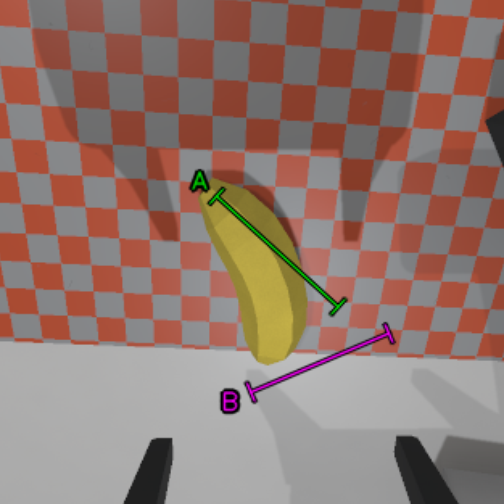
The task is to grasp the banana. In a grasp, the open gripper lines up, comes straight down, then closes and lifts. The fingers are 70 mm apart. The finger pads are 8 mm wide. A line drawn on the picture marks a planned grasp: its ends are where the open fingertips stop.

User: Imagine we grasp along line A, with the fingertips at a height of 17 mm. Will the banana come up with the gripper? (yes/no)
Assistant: no
